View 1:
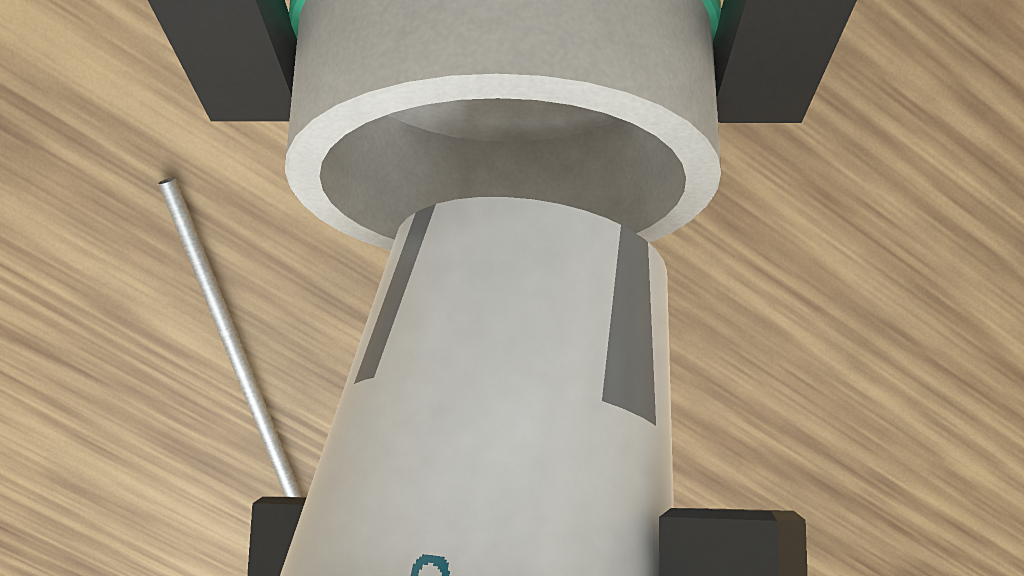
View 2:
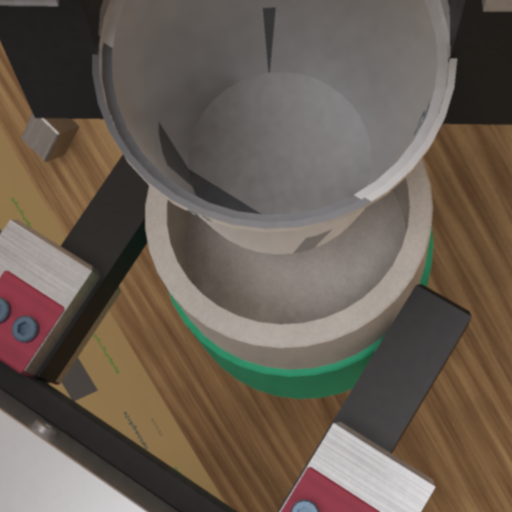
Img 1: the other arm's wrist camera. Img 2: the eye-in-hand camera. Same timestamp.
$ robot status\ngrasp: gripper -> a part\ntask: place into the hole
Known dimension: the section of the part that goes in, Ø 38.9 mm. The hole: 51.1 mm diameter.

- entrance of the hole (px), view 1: (503,190)
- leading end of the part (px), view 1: (530,263)
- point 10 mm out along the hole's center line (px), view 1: (501,256)
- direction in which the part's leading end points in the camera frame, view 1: [0.14, -0.91, 0.39]
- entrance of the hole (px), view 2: (286,205)
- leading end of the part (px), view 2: (279,160)
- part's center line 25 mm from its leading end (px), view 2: (277,117)
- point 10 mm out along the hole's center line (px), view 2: (282,187)
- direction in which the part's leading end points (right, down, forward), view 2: [0.02, 0.19, 0.98]
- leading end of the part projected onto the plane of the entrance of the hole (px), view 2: (284,177)
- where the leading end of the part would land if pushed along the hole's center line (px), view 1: (530,205)
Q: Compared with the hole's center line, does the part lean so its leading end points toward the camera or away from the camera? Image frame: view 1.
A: away
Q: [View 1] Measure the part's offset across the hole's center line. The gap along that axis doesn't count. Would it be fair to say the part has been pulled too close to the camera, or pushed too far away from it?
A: pushed
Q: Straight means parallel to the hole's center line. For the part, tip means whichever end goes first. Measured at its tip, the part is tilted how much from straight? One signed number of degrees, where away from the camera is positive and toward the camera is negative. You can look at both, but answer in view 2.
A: +8°
